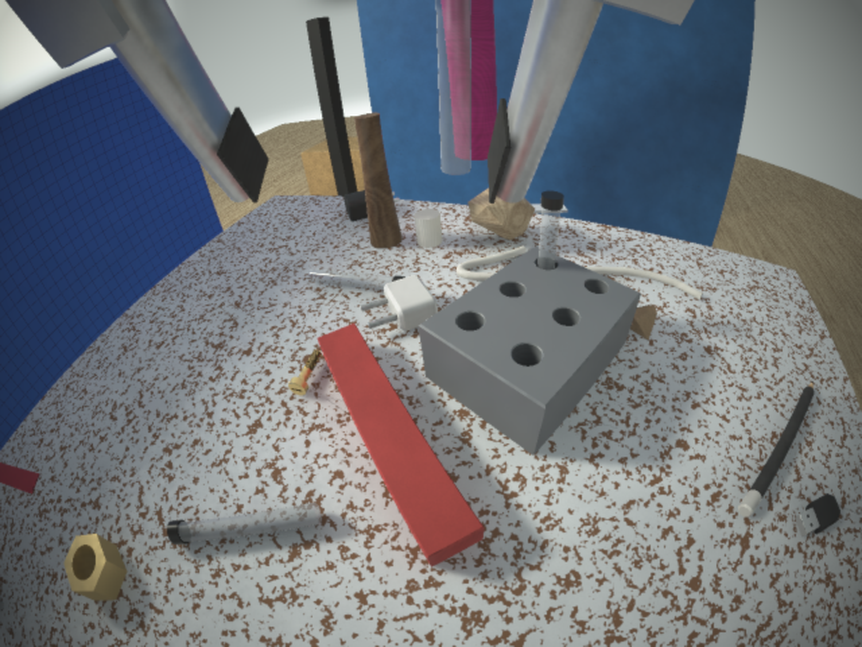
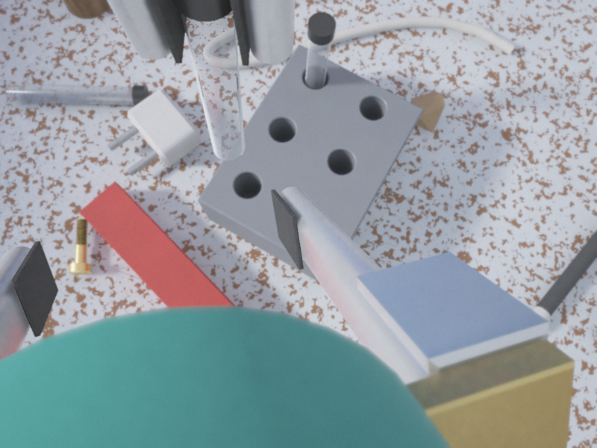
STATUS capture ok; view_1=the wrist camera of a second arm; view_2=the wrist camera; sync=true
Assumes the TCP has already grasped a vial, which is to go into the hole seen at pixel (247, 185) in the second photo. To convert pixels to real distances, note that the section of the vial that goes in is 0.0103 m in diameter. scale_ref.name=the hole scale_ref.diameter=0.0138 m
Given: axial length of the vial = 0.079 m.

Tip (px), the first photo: x=456, y=170
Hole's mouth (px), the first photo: x=470, y=320
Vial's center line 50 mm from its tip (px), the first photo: x=453, y=25
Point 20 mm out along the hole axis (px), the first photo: x=469, y=287
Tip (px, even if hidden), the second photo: x=229, y=147
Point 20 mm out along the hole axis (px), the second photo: x=244, y=171
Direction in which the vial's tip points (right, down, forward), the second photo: [-0.08, 0.24, 0.97]
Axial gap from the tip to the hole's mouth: 80 mm
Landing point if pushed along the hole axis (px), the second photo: x=246, y=211
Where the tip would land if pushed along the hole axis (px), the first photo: x=463, y=339

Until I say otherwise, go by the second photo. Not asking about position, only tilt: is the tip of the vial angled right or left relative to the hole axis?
Left

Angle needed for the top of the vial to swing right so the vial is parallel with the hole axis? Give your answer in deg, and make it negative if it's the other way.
-3

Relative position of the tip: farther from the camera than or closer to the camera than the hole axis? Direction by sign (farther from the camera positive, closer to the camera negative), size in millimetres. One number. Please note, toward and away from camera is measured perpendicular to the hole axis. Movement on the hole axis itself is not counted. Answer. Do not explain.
-13

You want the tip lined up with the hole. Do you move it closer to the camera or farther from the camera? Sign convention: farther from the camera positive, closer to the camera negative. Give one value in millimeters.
13
